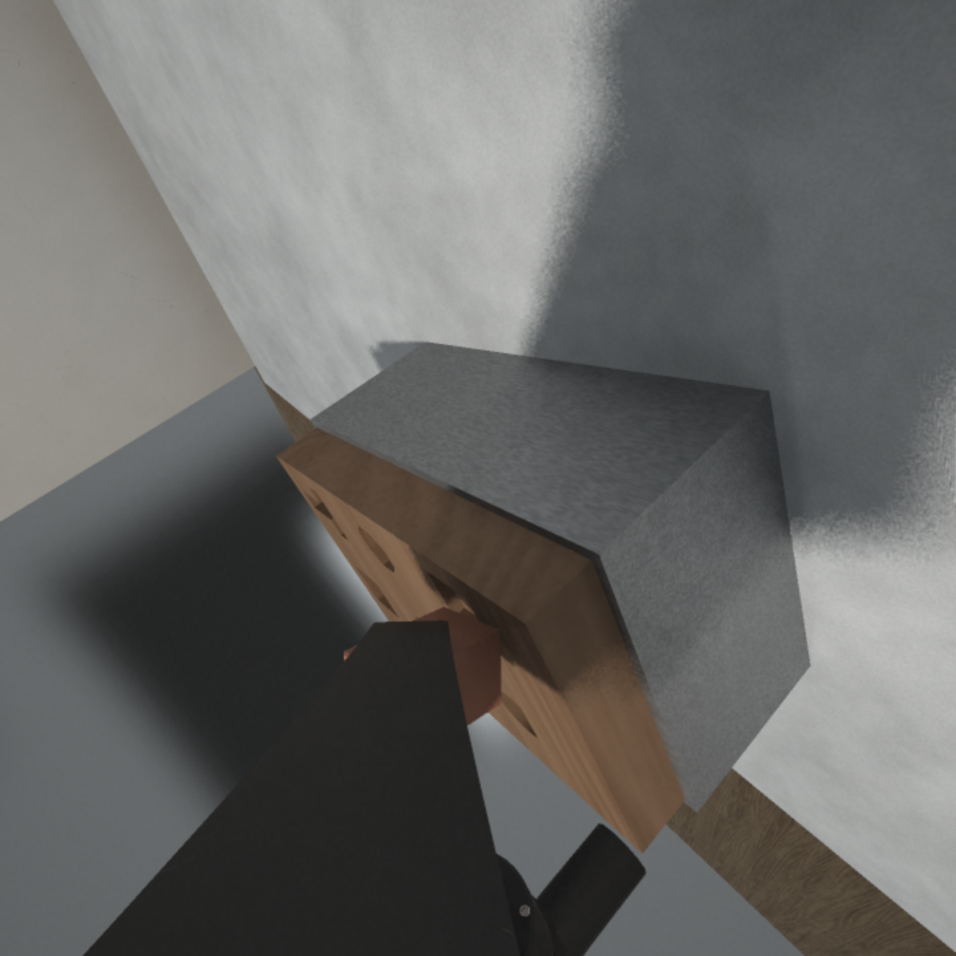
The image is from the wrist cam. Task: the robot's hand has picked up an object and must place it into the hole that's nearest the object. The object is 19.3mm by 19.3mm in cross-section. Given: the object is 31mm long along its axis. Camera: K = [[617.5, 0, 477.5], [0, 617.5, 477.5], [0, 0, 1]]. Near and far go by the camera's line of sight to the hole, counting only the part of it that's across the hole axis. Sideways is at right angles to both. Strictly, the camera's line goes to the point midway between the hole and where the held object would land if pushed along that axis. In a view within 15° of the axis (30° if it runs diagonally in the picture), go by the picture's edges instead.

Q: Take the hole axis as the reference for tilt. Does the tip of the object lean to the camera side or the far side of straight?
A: It leans to the far side, by 29°.

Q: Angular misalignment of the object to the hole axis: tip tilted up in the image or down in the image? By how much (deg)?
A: down, 12°

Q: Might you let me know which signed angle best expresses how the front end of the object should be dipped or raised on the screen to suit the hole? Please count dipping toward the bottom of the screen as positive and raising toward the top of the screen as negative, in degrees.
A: -12°

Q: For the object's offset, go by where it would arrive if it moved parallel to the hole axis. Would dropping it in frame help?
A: No

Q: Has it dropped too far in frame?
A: Yes

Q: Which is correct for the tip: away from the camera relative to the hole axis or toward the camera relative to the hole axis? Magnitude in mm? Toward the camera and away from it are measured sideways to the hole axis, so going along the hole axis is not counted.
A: toward, 11.4 mm
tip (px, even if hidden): [473, 652]
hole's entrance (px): [457, 610]
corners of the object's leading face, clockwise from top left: [447, 608], [500, 630], [501, 699], [449, 672]
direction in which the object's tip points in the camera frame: [0.69, -0.18, 0.70]
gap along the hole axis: 6.3 mm
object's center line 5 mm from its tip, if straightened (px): [458, 666]
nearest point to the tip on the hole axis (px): [440, 625]
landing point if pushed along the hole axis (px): [491, 635]
